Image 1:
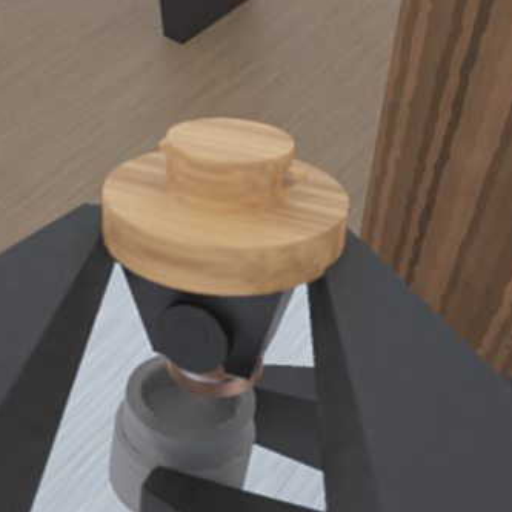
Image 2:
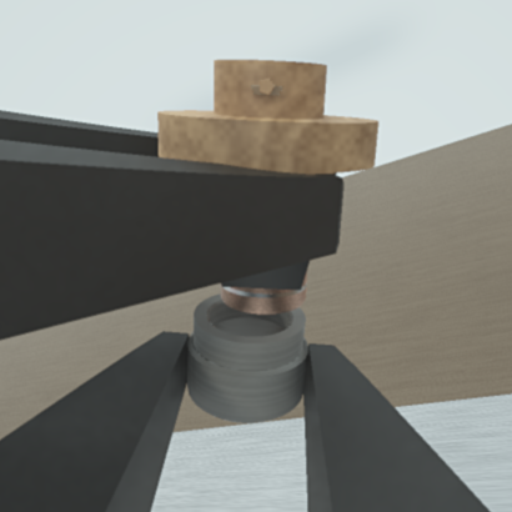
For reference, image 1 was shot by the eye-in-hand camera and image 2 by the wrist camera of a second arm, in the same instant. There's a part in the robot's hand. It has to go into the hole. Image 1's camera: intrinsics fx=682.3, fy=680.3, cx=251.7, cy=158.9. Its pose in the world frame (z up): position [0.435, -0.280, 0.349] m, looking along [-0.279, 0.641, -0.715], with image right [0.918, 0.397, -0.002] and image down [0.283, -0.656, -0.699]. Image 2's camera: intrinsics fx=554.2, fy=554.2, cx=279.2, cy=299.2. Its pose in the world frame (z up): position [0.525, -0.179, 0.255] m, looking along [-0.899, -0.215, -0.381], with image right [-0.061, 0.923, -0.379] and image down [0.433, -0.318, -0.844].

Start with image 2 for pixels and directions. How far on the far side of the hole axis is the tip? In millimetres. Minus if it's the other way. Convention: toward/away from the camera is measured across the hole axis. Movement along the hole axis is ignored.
-4
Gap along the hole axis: 7 mm
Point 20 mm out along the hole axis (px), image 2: (254, 245)
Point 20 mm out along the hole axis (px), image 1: (204, 320)
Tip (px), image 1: (215, 366)
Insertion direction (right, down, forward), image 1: [-0.18, 0.92, 0.35]
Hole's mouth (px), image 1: (191, 393)
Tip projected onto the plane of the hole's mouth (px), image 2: (261, 321)
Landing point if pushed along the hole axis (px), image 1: (210, 389)
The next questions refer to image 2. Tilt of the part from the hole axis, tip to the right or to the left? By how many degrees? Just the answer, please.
Right, 2°
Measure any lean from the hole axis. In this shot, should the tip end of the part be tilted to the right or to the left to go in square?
It should be tilted to the left.
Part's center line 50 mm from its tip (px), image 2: (269, 92)
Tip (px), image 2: (263, 299)
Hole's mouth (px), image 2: (250, 314)
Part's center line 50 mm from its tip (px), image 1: (228, 166)
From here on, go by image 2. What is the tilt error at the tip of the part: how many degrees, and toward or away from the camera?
5° toward the camera
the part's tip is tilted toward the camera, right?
yes
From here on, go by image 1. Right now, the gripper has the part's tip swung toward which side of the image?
Right
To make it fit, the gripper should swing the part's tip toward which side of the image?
Left
